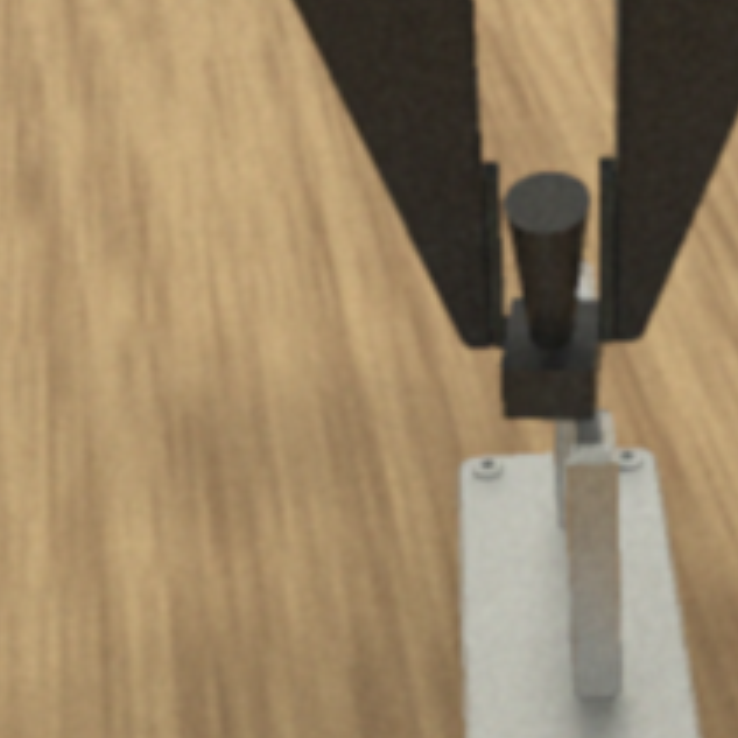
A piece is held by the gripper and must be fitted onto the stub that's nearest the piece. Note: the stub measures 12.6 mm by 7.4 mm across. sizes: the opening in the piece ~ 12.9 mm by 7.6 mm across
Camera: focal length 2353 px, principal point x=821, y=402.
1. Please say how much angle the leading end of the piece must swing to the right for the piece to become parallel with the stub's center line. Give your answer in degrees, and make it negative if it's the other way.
0.2
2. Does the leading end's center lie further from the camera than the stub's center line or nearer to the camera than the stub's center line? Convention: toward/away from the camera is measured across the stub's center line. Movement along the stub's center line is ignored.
Further
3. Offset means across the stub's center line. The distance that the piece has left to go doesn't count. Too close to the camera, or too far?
Too far.
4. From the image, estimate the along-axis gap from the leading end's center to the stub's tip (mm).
1.1
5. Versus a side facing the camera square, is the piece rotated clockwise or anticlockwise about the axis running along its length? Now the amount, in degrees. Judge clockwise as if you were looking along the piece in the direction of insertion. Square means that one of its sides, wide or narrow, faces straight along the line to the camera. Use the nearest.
5.8 degrees clockwise
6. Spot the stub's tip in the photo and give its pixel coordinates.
x=589, y=427
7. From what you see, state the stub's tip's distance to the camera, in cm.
33.8 cm
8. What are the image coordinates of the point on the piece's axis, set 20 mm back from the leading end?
x=549, y=268
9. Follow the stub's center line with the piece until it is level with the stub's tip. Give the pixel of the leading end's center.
x=553, y=390
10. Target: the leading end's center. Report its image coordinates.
x=553, y=384
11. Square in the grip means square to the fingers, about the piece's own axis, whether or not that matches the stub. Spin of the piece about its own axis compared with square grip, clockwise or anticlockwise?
Clockwise
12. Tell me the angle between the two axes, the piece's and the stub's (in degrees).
3.0
